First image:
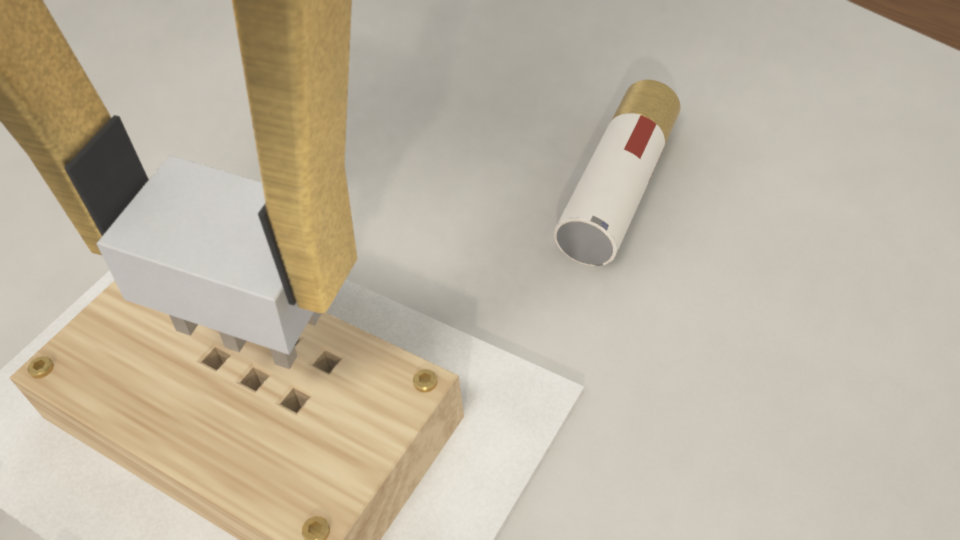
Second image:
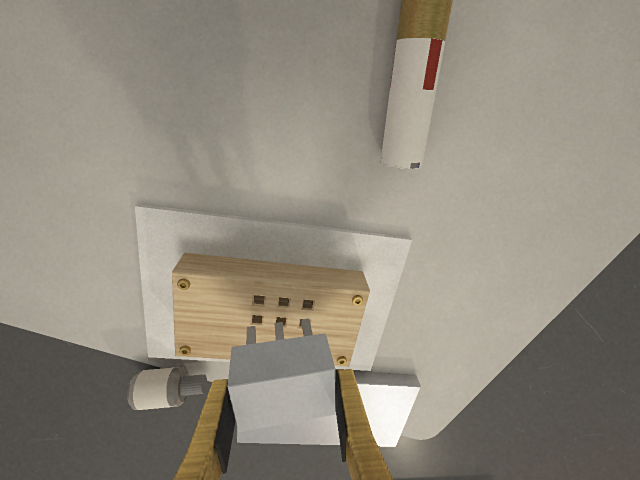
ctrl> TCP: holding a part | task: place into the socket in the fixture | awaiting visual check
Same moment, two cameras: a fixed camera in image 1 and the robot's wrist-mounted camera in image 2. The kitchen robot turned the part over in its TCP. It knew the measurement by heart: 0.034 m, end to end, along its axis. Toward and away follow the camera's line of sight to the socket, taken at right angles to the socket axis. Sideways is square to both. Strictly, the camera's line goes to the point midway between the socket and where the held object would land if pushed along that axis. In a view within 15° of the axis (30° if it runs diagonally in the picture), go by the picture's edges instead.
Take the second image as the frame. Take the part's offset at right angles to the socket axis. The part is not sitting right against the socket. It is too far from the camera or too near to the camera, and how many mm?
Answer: Too far from the camera, by 1 mm.

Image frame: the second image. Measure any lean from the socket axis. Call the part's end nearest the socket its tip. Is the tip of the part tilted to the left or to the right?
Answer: The tip is tilted to the left.

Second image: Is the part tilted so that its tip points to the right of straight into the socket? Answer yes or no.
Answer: no

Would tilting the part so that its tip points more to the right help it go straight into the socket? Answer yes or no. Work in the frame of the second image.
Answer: yes

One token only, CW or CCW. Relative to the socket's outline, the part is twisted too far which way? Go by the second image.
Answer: CCW

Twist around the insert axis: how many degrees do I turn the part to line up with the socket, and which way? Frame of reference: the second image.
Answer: 11°, clockwise

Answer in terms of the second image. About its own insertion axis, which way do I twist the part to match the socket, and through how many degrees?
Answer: Clockwise, through 11 degrees.
